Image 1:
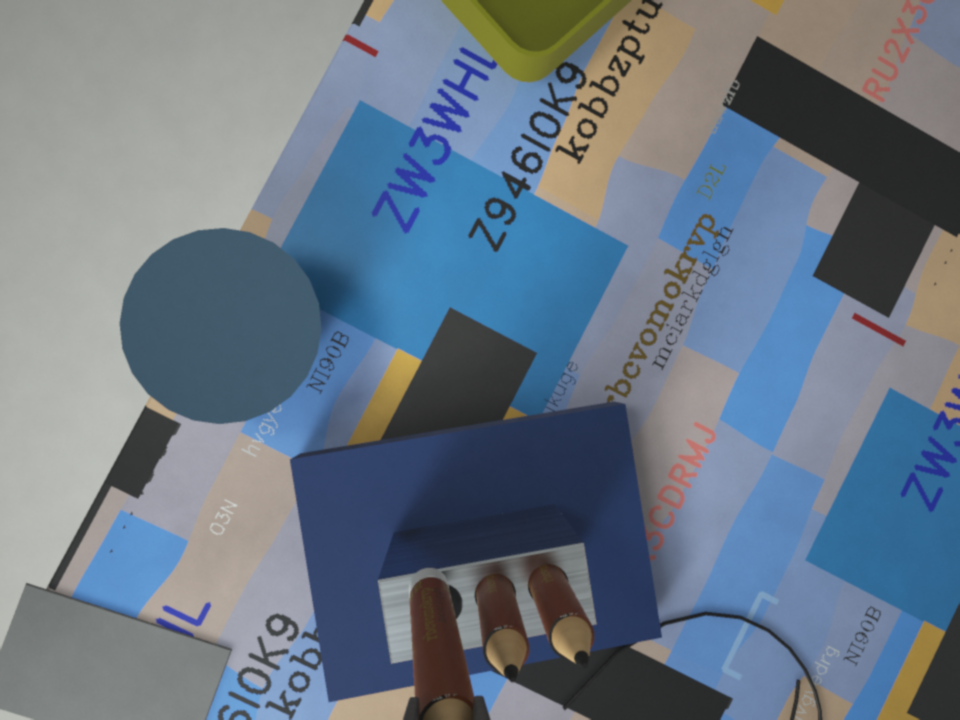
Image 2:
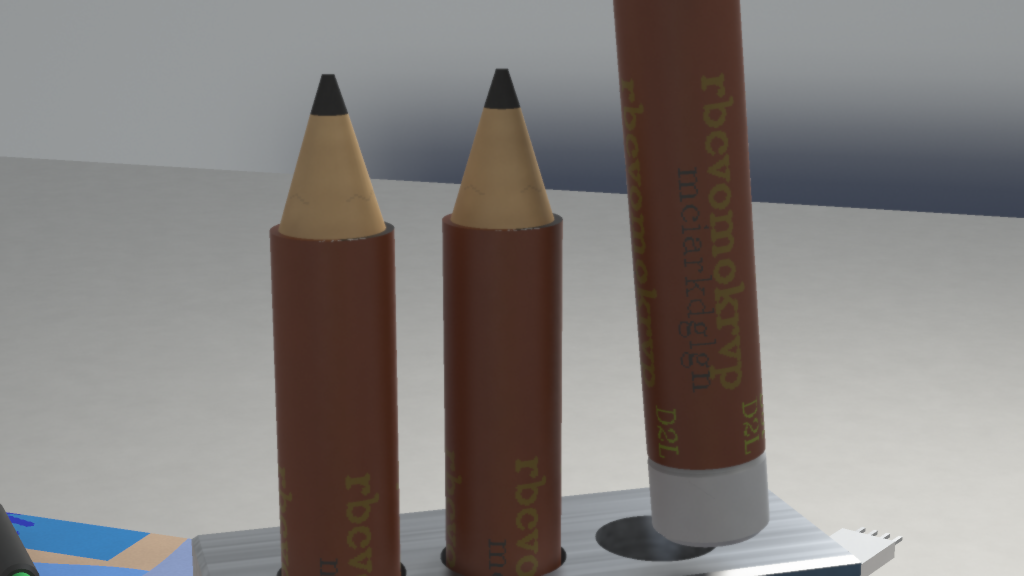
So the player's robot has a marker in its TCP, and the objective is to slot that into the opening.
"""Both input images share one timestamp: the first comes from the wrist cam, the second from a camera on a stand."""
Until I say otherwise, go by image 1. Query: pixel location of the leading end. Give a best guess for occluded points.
(428,586)

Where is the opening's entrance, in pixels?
(441,604)

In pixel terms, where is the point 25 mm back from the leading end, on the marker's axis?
(432,614)

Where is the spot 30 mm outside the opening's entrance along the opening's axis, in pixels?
(440,641)

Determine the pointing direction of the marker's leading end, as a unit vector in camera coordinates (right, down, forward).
[-0.16, 0.00, 0.99]

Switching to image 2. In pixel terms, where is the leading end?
(711,527)

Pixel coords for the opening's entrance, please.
(656,537)

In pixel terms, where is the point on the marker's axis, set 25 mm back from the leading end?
(698,335)

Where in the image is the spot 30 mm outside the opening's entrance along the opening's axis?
(661,314)

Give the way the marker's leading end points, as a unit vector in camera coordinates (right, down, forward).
[0.09, 0.97, 0.23]

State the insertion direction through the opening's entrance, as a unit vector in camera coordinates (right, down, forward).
[0.00, 0.97, 0.23]

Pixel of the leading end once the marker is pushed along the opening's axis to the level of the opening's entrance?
(710,561)

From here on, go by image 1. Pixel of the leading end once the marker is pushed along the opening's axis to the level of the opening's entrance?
(428,582)

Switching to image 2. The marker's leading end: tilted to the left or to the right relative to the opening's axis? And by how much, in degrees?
5° right

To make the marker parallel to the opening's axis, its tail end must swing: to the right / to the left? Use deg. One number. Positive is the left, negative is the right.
-5

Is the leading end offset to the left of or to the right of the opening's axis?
Right

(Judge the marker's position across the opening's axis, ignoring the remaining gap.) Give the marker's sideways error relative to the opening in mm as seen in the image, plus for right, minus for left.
+6.9 mm

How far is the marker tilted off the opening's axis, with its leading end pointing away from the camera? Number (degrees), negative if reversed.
1

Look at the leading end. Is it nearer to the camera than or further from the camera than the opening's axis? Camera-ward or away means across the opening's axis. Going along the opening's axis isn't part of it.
Nearer

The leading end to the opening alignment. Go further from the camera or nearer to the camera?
Further
